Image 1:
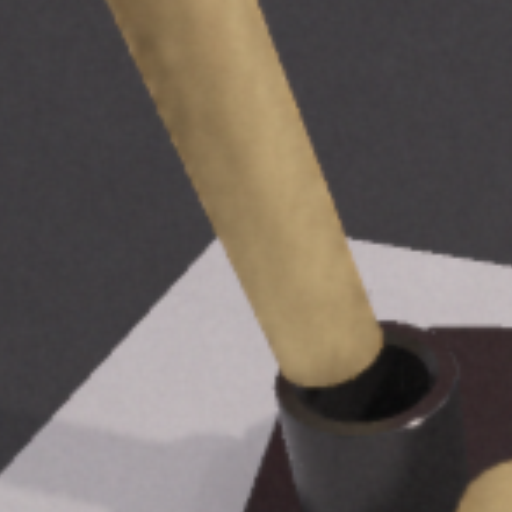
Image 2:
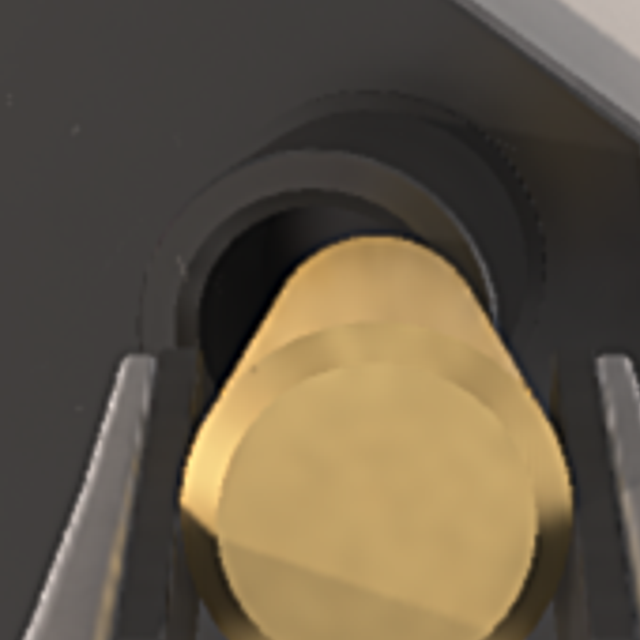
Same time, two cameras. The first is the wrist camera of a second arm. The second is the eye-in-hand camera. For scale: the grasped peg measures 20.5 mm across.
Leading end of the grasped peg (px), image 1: (333, 356)
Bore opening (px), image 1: (366, 374)
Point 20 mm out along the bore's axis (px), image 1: (352, 291)
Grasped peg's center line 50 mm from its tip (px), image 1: (241, 139)
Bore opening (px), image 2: (315, 332)
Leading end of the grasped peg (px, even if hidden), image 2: (376, 343)
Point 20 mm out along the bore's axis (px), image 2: (281, 373)
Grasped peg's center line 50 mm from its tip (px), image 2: (376, 398)
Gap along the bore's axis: 0.34 cm
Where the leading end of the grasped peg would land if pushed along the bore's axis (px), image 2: (380, 336)
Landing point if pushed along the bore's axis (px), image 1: (335, 369)
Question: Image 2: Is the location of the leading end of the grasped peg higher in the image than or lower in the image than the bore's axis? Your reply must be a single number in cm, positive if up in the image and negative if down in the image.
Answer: -0.03
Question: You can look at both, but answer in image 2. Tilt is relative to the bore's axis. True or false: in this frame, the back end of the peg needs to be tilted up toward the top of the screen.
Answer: False
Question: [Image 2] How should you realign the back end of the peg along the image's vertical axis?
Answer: Tilt it down
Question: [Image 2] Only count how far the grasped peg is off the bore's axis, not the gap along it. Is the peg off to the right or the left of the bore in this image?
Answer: The right
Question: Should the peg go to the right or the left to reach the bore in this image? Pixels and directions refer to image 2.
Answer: The left
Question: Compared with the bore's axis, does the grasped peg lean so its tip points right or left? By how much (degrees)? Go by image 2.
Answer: Left, 7°
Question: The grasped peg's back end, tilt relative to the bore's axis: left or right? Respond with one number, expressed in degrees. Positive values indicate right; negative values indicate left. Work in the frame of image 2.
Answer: 7
